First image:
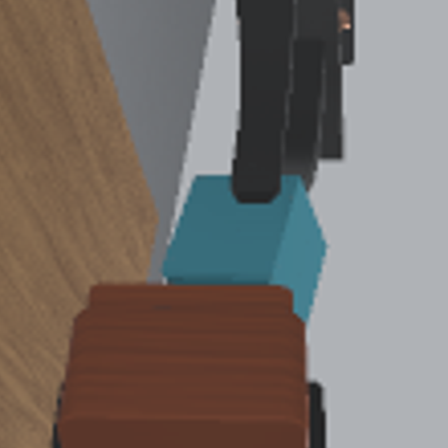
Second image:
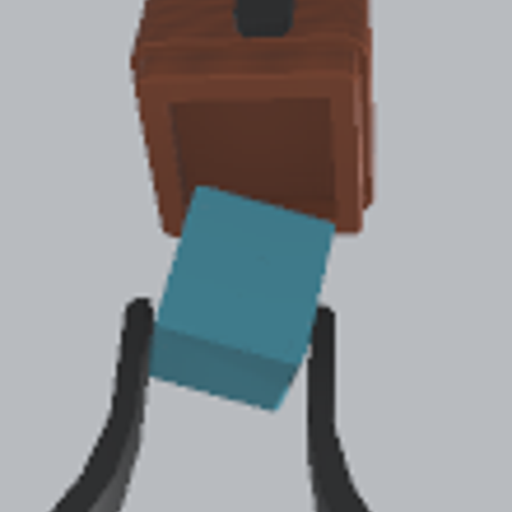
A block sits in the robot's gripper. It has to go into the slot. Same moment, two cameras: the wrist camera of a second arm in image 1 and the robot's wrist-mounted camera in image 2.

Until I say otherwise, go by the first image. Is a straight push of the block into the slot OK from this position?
Not yet. Tilt the block's back end 13.3 deg to the left and 11.6 deg further from the camera, pivoting on its leading end. Twist it 16.5 deg anticlockwise, as seen from its back end. Move the block 5.6 mm to the left. Then slide it straight in.

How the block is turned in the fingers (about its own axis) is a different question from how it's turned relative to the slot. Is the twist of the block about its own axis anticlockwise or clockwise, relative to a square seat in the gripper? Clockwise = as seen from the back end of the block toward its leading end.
Clockwise

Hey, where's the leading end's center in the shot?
(232, 310)

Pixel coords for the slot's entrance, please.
(193, 348)

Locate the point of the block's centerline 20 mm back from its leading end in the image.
(263, 208)

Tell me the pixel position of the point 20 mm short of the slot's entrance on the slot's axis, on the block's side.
(198, 252)

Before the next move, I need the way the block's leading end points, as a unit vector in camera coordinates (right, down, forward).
[-0.24, 0.80, -0.55]

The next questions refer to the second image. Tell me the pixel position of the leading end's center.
(256, 234)

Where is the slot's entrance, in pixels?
(253, 162)

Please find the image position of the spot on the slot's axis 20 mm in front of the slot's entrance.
(242, 272)

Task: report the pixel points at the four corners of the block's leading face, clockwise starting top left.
(202, 185), (330, 221), (305, 279), (188, 246)

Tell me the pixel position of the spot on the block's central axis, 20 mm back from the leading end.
(219, 371)

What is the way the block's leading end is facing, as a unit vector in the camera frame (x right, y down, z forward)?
[0.22, -0.82, 0.53]

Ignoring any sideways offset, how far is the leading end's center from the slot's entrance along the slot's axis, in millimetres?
8.0 mm

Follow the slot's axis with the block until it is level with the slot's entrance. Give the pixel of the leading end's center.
(260, 193)

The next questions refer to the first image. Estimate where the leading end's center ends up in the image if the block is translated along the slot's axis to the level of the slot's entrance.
(231, 350)

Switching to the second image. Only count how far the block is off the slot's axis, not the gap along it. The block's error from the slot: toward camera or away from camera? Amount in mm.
Away from camera, 5.4 mm.

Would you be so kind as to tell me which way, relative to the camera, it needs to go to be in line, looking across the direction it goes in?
Toward the camera

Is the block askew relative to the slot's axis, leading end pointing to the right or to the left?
Right

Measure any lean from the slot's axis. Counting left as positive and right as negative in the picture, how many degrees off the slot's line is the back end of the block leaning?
8.2°
